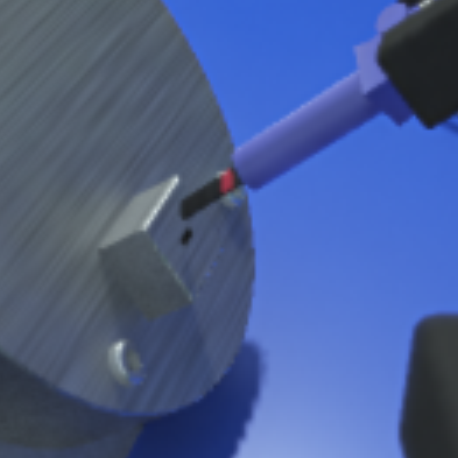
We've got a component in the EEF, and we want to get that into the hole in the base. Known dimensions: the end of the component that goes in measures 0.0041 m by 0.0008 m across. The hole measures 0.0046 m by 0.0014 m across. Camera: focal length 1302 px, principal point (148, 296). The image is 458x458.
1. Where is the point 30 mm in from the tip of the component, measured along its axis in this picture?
(340, 110)
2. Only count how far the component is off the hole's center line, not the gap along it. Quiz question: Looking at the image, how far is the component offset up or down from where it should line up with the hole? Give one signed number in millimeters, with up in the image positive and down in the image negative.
+3.9 mm
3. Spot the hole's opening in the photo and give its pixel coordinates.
(186, 237)
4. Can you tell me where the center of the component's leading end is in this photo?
(182, 210)
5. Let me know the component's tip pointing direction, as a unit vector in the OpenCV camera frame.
[-0.73, 0.44, 0.53]
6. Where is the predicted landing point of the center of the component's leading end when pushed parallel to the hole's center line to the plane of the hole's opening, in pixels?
(171, 216)
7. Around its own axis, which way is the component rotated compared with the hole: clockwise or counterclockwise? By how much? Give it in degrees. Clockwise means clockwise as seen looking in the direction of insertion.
Can't tell exactly from this view: probably between 5° clockwise and 56° counterclockwise. I'd look again from closer, or from another side.
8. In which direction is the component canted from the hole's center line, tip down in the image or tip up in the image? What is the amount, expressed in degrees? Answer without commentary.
down, 6°
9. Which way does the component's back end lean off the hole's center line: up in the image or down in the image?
up
